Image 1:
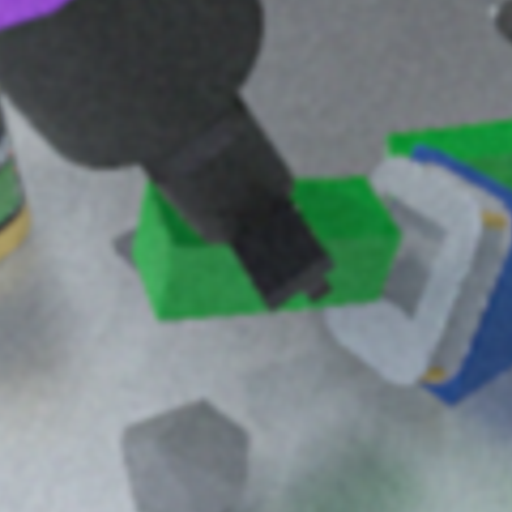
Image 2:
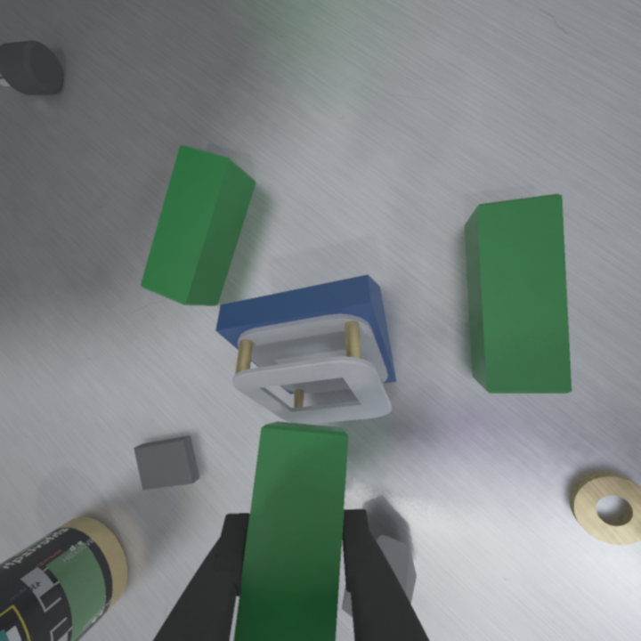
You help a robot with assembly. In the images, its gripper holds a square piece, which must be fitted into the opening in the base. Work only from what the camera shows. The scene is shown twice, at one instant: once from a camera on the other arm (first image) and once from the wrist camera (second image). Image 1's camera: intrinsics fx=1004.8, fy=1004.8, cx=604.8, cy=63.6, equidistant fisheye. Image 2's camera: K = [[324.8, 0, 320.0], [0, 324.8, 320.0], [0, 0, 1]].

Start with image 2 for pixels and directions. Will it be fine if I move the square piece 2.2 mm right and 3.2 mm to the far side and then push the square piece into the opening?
Not yet. Swing the square piece's back end 5° right and 17° to the near side, pivoting on its tip. Turn it 17° counterclockwise, as seen from its back end. Then make that move, and slide it straight in.
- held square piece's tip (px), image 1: (374, 238)
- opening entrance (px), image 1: (398, 254)
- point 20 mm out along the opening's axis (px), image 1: (352, 248)
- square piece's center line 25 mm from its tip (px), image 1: (301, 243)
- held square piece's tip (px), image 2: (307, 426)
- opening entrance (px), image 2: (313, 396)
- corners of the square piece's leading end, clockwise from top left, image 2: (265, 424), (277, 421), (342, 427), (345, 432)
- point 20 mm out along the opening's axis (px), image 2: (313, 452)
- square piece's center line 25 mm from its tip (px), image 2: (300, 503)
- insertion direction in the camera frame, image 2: [-0.01, -0.85, 0.53]
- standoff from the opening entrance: 11.8 mm
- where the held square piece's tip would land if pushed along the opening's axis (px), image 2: (308, 394)
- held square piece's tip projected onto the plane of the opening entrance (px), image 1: (400, 242)
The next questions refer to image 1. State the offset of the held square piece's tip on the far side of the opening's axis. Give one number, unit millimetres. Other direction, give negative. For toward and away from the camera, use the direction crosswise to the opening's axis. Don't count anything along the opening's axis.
-0.4
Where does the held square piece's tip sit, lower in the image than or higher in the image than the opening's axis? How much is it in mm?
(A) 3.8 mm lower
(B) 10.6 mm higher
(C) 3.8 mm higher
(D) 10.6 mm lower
C
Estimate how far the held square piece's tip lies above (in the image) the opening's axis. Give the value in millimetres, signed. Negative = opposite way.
3.8
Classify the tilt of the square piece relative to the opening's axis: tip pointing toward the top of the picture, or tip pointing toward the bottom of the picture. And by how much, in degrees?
10° up
